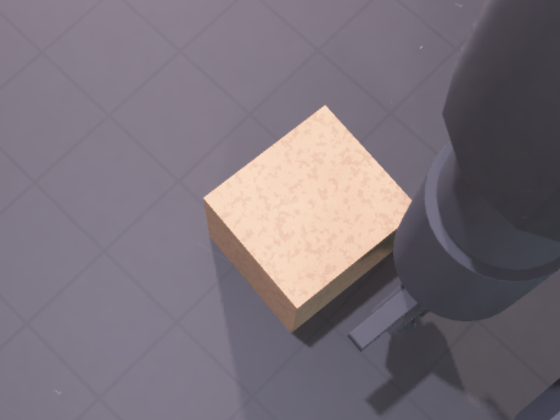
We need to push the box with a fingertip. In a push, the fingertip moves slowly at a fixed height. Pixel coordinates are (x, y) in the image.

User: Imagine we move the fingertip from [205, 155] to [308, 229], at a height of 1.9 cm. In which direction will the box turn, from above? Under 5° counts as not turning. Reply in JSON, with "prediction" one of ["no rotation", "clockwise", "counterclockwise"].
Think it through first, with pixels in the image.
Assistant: In the image, it goes mostly right.
The center of mass is at [307, 223]. Projected to the push's height, it's at [306, 230].
The push's line passes through the center of mass.
Pushing right, through the center of mass, slides it with almost no turn.
Answer: {"prediction": "no rotation"}
